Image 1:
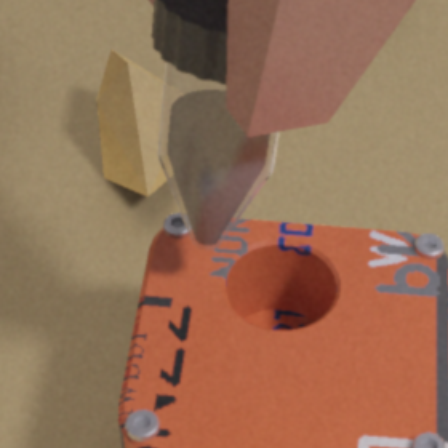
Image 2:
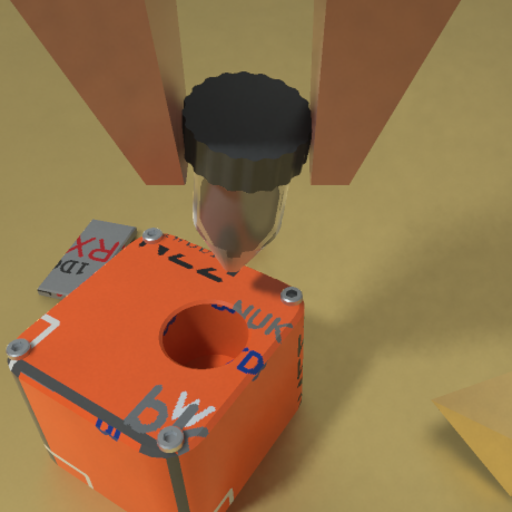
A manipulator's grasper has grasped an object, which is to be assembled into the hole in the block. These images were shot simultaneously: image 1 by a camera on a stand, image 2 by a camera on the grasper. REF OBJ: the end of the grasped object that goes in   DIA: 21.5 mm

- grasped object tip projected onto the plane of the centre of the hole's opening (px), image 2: (234, 296)
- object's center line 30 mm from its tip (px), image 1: (222, 107)
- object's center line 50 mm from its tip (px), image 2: (248, 117)
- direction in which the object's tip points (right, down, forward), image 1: [-0.16, 0.76, 0.64]
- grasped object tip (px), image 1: (206, 241)
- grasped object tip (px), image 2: (232, 264)
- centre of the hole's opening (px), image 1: (281, 283)
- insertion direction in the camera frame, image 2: [0.01, 0.74, 0.67]
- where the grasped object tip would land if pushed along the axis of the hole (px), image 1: (207, 281)
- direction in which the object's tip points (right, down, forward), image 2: [-0.12, 0.60, 0.79]
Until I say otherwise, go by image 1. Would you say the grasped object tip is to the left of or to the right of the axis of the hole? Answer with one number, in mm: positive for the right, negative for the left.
-15
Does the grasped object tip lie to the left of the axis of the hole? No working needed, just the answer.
yes
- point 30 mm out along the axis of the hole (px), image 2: (194, 245)
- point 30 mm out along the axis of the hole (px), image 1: (286, 179)
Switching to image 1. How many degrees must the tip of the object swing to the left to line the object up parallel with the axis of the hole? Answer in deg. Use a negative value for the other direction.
-6
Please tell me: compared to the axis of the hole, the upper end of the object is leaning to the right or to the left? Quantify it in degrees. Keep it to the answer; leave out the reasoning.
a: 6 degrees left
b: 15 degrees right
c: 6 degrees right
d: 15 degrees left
c
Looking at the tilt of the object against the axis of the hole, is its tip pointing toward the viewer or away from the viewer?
toward
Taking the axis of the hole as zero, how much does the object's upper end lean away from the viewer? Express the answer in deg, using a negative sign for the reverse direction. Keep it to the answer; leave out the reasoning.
12
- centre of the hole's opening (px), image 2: (205, 332)
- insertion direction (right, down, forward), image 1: [-0.06, 0.61, 0.79]
